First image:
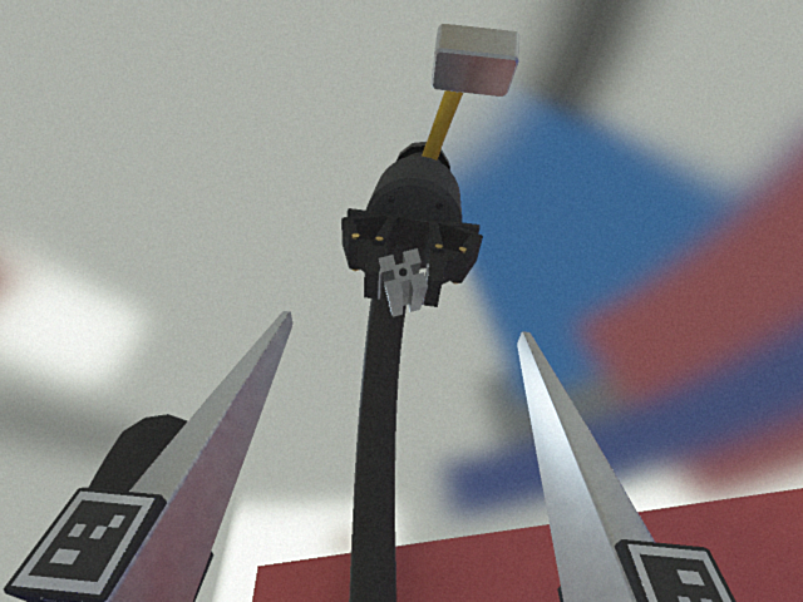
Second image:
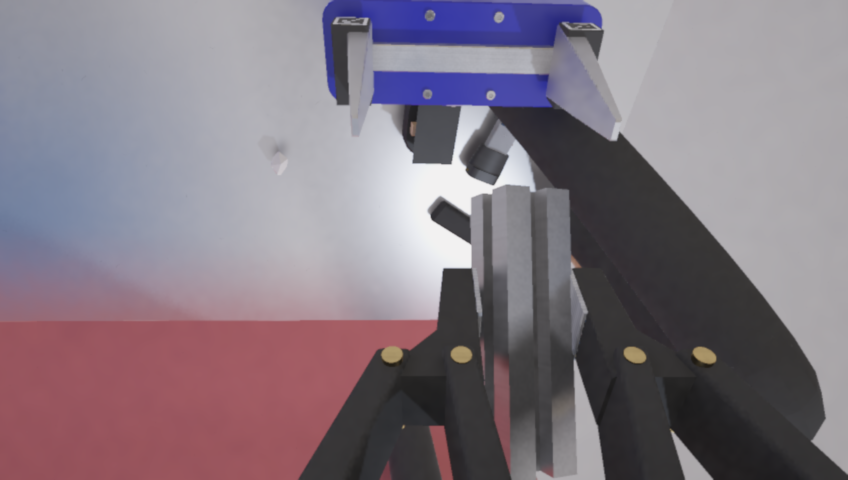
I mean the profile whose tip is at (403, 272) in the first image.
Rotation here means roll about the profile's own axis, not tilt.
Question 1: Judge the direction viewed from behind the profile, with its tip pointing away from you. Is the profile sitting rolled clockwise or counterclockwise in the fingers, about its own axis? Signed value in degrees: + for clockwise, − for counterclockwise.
22

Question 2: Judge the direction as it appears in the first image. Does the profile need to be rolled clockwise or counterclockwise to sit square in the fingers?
Clockwise

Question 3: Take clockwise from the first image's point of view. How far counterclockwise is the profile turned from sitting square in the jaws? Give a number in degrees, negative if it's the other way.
22
